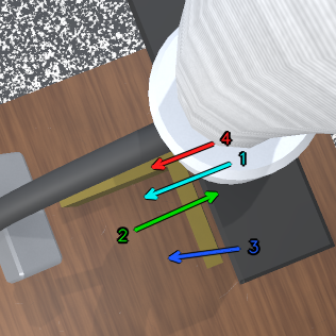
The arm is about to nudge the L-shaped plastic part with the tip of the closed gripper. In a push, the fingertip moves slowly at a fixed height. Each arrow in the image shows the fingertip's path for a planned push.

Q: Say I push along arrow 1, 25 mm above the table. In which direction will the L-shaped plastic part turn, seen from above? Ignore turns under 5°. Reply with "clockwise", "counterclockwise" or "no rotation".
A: no rotation
